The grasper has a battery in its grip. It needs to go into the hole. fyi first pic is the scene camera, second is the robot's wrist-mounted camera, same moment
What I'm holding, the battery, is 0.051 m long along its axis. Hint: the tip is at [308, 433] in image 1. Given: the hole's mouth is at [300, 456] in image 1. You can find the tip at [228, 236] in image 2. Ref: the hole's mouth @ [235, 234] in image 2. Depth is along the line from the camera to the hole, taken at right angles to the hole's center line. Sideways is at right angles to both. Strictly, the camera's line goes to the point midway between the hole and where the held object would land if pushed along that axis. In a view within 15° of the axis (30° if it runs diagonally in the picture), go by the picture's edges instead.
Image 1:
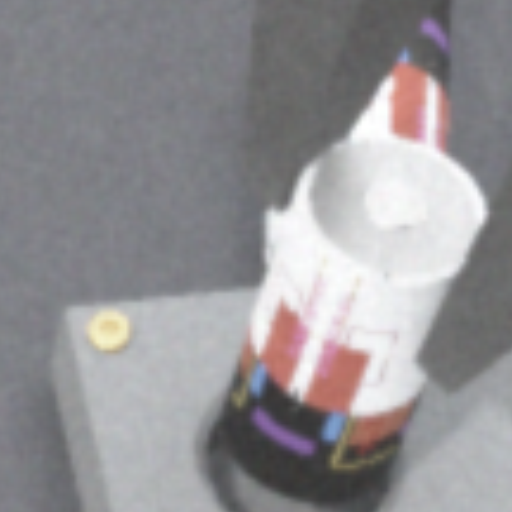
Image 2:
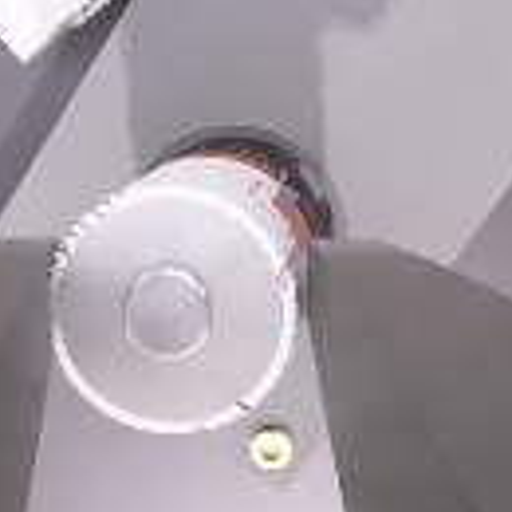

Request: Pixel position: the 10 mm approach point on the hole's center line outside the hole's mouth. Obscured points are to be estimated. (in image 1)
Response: [313, 419]

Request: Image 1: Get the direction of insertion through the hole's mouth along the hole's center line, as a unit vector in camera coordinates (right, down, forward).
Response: [-0.04, 0.47, 0.88]

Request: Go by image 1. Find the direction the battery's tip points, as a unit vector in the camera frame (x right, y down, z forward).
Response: [-0.09, 0.56, 0.83]

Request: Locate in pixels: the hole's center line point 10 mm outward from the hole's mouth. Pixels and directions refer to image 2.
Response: [229, 254]

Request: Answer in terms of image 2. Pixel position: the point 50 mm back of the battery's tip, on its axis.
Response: [168, 311]

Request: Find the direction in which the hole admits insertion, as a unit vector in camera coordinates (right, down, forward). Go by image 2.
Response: [0.12, -0.29, 0.95]

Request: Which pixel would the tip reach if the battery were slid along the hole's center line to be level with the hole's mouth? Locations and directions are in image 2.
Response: [231, 227]

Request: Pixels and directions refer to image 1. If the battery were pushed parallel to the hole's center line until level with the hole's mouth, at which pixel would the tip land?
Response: [302, 450]

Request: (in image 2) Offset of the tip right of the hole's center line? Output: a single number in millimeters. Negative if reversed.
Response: -0.8

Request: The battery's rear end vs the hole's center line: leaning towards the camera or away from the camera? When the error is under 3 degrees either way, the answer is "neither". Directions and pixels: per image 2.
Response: towards

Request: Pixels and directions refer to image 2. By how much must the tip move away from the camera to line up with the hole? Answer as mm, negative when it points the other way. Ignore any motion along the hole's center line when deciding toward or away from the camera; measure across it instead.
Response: 0.8

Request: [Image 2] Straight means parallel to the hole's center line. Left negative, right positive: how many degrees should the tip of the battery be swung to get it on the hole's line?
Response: -4°

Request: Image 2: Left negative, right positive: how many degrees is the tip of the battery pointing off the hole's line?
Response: 4°
